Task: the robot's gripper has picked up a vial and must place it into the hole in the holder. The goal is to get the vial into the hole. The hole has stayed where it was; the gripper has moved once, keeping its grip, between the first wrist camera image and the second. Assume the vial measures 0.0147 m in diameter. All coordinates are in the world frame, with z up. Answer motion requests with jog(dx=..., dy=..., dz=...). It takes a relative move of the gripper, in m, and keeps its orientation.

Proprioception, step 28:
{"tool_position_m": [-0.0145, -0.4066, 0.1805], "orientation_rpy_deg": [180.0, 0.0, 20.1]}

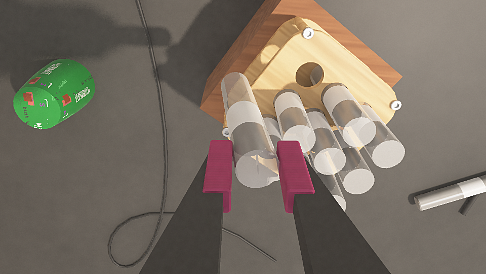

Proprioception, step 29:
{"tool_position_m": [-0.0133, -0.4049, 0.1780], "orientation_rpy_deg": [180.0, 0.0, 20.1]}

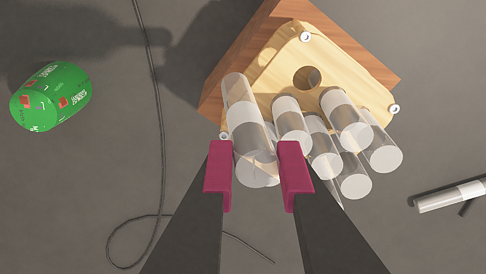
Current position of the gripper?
[-0.0133, -0.4049, 0.1780]

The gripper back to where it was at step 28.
jog(dx=-0.0012, dy=-0.0017, dz=0.0025)

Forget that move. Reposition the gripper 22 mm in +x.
jog(dx=0.0220, dy=0.0000, dz=0.0000)
